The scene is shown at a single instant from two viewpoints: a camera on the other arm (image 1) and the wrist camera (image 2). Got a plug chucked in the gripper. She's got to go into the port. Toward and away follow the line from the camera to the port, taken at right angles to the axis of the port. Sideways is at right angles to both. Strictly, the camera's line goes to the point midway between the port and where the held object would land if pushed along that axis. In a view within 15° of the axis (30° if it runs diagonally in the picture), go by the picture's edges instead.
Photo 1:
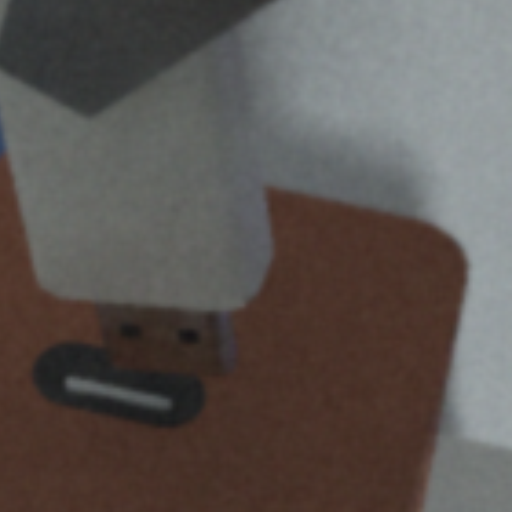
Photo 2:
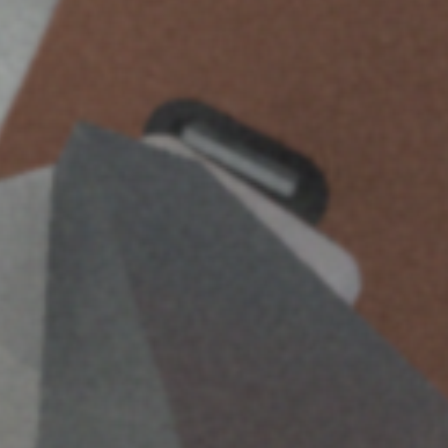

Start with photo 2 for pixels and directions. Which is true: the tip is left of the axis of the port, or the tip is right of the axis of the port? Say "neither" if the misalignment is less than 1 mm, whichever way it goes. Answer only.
Right
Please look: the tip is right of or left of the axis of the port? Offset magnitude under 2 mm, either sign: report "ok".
Right
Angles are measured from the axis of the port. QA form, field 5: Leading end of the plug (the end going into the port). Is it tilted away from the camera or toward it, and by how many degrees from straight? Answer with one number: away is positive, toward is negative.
6°
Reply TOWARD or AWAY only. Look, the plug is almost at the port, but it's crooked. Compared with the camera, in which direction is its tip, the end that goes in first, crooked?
AWAY
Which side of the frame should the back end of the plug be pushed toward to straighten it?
Right
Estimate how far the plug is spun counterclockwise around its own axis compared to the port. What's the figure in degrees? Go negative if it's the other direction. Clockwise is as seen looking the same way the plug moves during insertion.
-2
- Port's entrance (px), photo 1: (119, 384)
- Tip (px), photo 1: (173, 361)
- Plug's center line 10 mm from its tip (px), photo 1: (148, 231)
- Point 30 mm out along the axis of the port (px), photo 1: (134, 22)
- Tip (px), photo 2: (275, 226)
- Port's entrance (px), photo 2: (234, 167)
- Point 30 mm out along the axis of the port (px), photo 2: (112, 382)
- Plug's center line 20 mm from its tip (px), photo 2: (141, 283)
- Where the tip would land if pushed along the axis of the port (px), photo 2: (287, 202)
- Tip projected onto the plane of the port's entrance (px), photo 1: (170, 401)
